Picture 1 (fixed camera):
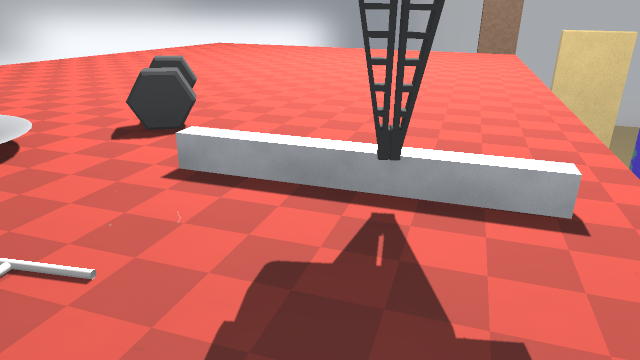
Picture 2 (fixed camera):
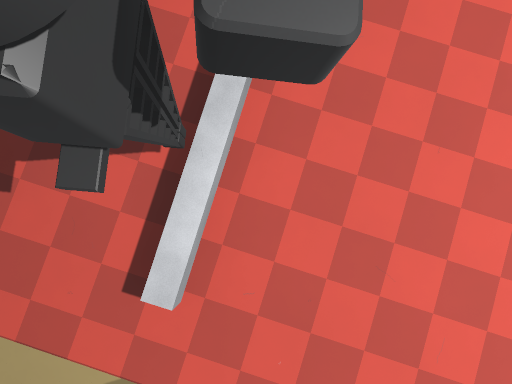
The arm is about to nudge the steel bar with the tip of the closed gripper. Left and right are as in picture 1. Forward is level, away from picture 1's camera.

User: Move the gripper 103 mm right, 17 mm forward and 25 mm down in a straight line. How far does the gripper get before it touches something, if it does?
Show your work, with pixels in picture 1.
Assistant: Path of the gripper's tip: (388, 156) to (542, 188)
Height above the table: 29 mm to 4 mm
After 10 mm, a finger hits the steel bar at (413, 157).
Answer: About 10 mm
